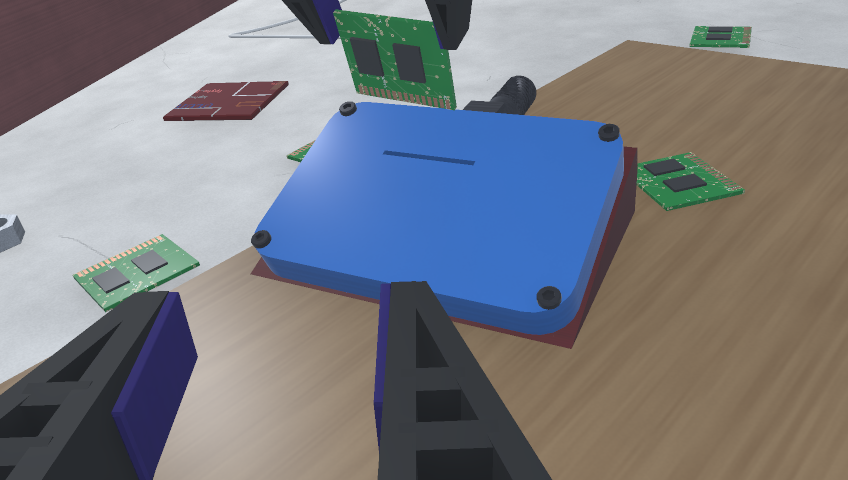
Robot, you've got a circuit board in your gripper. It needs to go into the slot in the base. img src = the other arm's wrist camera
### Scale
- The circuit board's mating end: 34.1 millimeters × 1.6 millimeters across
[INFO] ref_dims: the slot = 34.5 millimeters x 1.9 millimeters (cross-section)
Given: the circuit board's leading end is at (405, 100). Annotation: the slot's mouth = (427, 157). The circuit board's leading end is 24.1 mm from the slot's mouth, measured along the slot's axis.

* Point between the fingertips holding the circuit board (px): (391, 36)
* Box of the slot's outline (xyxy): [382, 150, 475, 165]
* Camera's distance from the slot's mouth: 23.3 cm
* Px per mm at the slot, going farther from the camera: 2.0
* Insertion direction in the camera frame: [0.25, 0.62, 0.74]
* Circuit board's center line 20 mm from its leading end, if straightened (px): (387, 47)
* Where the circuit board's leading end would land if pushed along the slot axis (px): (424, 155)
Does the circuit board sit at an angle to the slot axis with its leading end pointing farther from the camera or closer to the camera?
Farther
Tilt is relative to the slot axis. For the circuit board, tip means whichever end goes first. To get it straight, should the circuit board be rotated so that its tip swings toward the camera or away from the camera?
Toward the camera
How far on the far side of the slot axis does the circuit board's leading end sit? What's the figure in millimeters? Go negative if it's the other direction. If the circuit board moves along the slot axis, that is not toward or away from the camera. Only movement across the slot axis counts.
1.5
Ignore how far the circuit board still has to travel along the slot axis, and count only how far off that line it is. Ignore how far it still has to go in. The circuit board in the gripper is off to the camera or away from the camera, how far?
Away from the camera, 1.5 mm.
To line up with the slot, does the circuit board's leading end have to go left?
No
